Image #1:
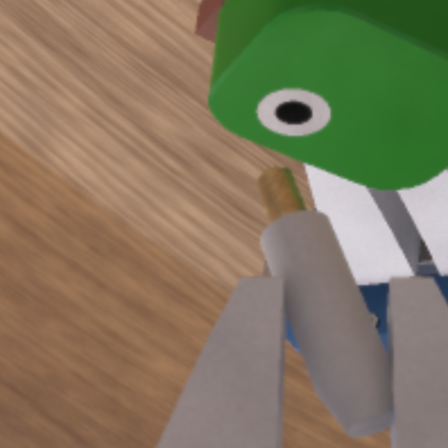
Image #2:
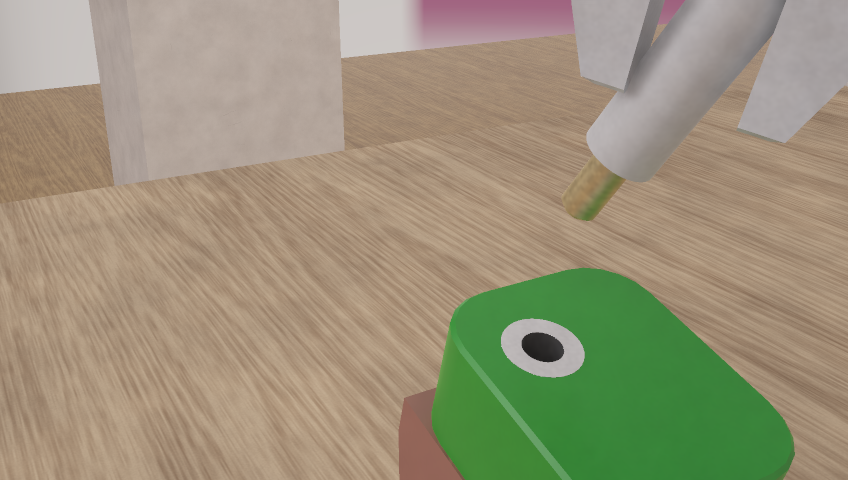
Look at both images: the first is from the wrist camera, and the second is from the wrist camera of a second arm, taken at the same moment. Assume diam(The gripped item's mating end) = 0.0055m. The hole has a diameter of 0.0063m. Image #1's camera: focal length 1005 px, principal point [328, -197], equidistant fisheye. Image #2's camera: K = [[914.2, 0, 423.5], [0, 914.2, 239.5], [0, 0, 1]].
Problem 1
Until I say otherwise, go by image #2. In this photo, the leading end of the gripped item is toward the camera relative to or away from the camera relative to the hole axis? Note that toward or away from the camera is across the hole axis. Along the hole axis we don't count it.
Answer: Away
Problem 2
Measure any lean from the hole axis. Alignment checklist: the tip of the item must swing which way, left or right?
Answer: right
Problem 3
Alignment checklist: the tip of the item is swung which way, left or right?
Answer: left
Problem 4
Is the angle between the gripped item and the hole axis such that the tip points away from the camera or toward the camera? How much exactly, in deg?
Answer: Away, 3°
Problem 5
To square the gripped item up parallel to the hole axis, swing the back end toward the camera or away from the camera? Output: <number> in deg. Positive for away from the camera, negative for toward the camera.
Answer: 3
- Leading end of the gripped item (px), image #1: [273, 174]
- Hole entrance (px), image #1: [293, 112]
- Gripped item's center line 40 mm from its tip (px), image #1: [365, 407]
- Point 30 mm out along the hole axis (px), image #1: [287, 266]
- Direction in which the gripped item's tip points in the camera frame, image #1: [-0.32, -0.49, 0.81]
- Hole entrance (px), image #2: [542, 347]
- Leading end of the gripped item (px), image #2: [575, 209]
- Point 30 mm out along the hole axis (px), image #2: [594, 169]
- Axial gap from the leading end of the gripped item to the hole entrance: 19 mm
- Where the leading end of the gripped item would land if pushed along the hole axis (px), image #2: [546, 312]
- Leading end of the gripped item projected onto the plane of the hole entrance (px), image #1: [278, 82]
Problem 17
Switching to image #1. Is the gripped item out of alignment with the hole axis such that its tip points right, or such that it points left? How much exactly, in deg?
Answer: Left, 19°
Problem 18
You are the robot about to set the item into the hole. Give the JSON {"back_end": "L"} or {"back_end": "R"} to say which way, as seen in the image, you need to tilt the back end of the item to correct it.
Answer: {"back_end": "L"}
